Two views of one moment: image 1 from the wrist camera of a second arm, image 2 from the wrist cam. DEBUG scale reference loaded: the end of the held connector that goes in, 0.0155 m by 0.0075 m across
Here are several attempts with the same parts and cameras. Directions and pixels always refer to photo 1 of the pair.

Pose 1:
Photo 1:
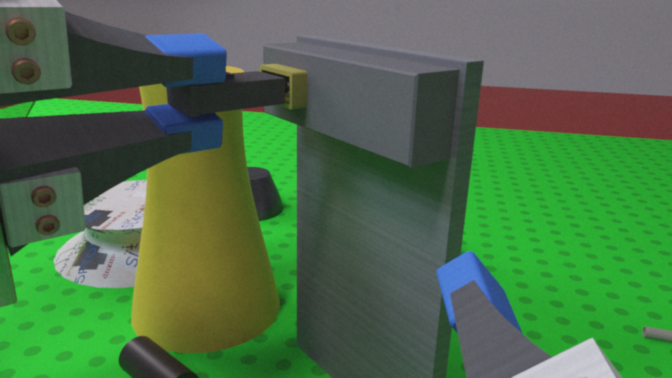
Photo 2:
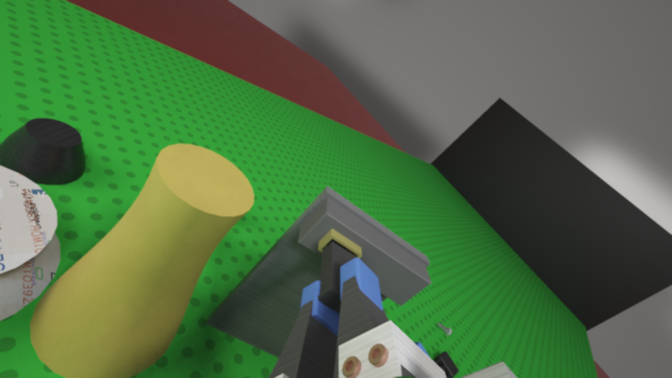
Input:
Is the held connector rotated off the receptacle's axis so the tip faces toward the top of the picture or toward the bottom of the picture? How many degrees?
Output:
0°
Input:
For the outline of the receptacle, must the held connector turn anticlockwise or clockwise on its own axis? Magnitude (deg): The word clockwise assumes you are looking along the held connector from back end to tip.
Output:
0°
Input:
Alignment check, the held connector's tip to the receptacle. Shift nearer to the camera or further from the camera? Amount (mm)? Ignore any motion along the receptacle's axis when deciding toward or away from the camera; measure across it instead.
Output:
0 mm
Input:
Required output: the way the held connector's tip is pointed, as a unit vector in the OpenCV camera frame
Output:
[0.80, -0.20, 0.56]
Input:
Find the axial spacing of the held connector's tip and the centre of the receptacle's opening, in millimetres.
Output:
1

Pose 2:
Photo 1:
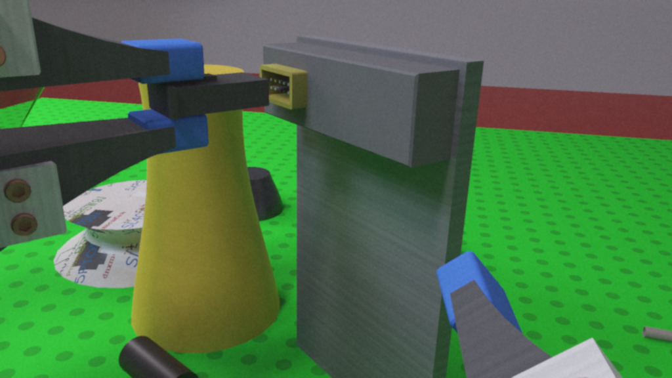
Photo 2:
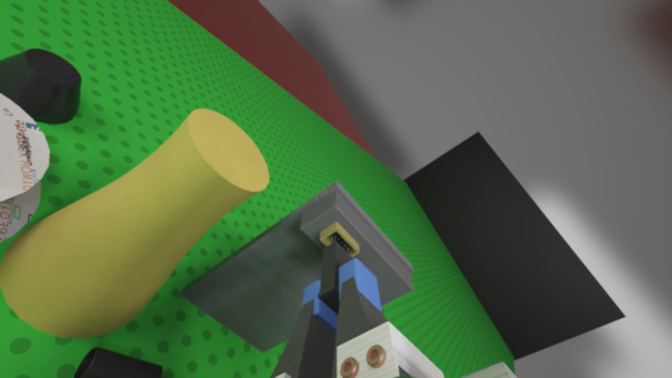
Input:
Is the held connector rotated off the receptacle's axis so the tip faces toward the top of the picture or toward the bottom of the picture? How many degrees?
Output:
0°
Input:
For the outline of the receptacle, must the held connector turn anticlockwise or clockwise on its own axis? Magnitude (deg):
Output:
0°
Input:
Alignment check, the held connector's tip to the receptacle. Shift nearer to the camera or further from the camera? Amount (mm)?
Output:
0 mm
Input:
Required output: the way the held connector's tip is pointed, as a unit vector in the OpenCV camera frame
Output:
[0.80, -0.20, 0.56]
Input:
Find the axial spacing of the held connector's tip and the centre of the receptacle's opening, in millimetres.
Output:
7

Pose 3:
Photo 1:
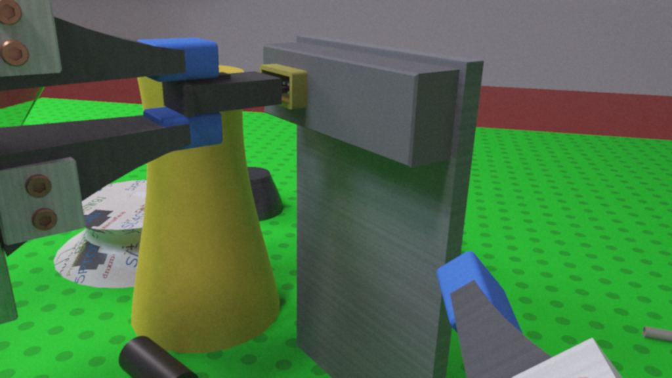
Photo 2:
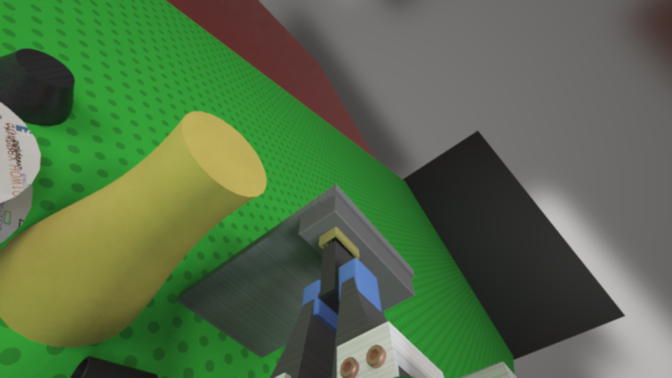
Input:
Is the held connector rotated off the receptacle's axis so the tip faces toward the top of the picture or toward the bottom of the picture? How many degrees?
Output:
0°
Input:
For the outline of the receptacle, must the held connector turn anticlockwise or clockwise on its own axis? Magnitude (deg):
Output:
0°
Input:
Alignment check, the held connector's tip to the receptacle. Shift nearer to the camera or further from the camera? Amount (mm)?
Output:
0 mm
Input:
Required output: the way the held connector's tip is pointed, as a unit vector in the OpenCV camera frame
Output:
[0.80, -0.20, 0.56]
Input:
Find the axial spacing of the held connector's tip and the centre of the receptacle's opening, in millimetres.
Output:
2
